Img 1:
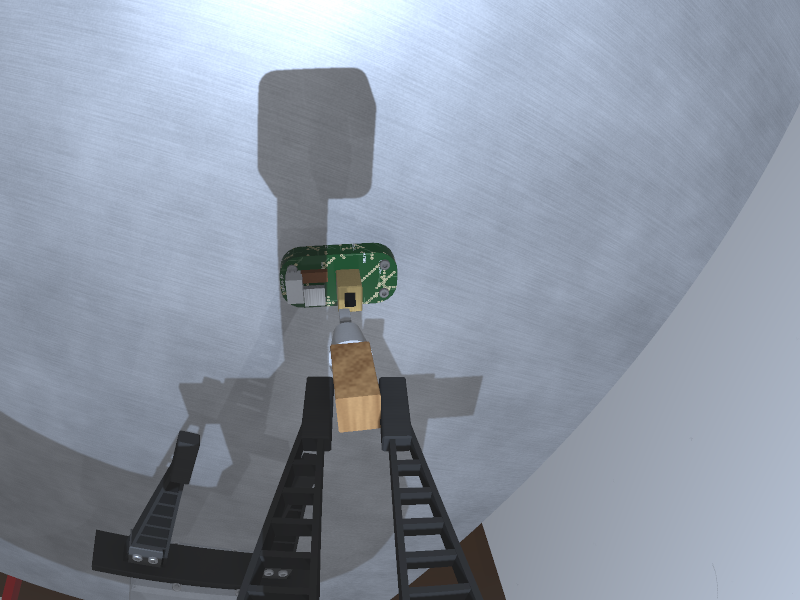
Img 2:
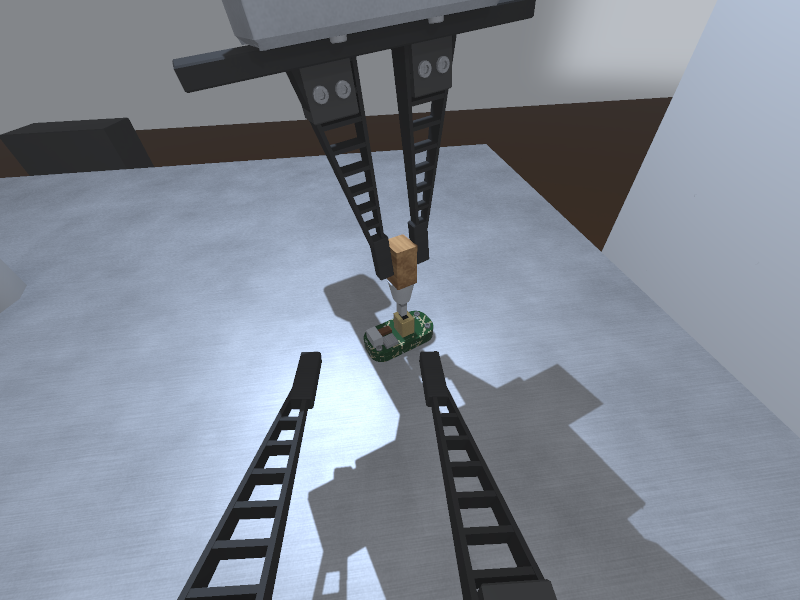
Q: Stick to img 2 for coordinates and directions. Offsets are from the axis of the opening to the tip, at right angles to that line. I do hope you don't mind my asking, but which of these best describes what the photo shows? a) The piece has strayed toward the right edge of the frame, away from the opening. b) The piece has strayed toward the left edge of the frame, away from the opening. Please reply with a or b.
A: b
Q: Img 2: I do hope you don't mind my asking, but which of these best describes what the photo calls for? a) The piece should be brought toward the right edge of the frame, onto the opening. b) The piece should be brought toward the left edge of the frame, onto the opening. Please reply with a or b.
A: a
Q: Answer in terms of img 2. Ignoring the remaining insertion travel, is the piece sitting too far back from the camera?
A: No.
